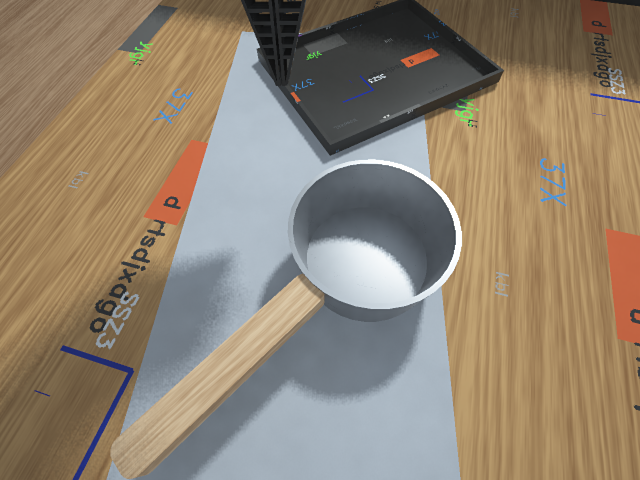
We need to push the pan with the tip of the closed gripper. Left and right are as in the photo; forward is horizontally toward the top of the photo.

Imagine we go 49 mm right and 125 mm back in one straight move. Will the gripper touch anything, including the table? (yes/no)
no
